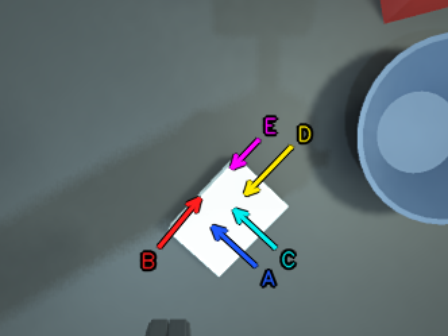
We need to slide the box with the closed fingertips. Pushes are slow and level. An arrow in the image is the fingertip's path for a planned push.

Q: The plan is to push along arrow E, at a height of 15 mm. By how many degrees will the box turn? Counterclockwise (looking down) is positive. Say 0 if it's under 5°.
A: 13
